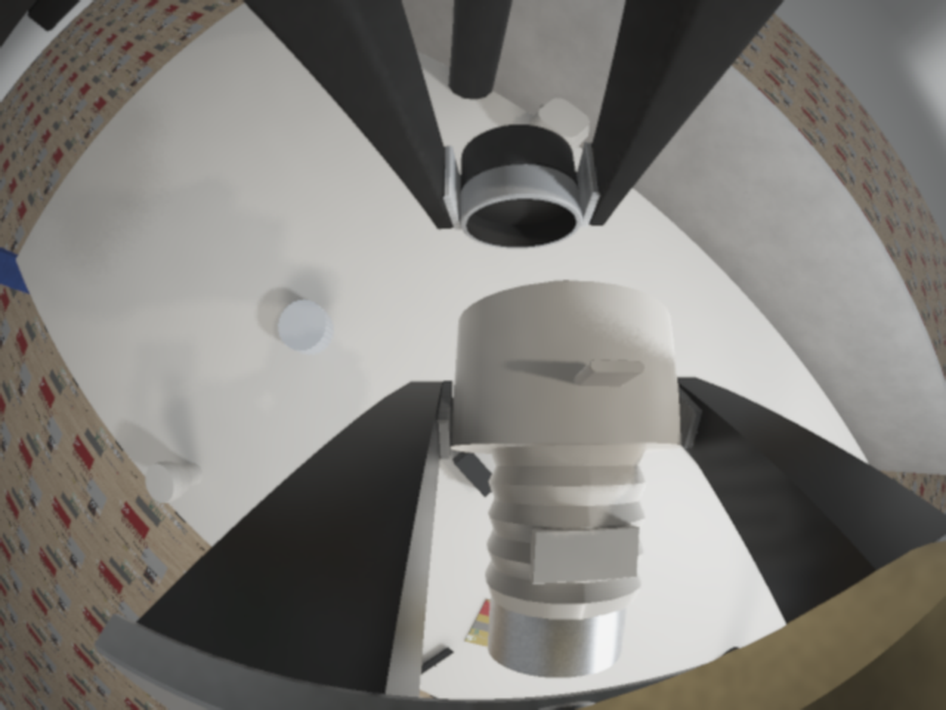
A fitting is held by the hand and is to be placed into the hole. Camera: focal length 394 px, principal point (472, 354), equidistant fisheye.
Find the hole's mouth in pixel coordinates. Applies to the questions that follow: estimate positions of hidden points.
(521, 226)
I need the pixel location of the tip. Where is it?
(563, 301)
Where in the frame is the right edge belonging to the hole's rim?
(576, 223)
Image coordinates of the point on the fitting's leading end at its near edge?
(564, 279)
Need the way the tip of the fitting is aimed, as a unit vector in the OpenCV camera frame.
[0.04, -0.96, 0.29]
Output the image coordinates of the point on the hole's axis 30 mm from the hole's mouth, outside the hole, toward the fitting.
(526, 331)
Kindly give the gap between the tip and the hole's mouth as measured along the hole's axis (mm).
21.9
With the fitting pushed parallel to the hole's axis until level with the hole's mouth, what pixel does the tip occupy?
(557, 227)
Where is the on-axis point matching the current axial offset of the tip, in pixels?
(525, 301)
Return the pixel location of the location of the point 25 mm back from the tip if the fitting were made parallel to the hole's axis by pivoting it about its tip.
(567, 396)
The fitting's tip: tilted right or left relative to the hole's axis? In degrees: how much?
1.2° right
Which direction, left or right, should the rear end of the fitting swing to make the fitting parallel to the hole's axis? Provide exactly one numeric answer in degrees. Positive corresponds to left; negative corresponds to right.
-1.2
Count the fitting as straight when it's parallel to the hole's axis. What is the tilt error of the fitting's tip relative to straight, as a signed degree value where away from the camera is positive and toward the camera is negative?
+9.5°
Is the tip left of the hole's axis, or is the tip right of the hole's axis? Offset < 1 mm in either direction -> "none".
Right
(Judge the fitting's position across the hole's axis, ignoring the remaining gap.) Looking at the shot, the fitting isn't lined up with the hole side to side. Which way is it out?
Right
